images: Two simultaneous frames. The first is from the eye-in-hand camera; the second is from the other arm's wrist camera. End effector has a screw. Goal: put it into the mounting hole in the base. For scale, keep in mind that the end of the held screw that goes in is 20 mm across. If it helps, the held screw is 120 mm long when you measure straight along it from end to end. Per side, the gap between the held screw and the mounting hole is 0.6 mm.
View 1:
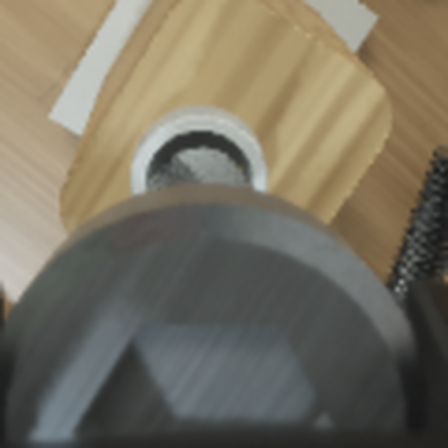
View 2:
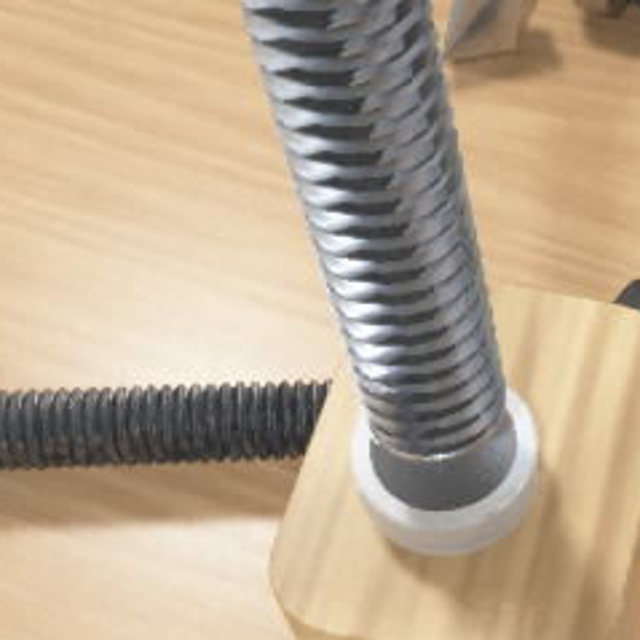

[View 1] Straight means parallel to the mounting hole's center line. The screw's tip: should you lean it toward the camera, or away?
toward

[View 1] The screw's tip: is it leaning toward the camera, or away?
away

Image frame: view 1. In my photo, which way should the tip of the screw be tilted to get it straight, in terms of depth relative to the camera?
Toward the camera
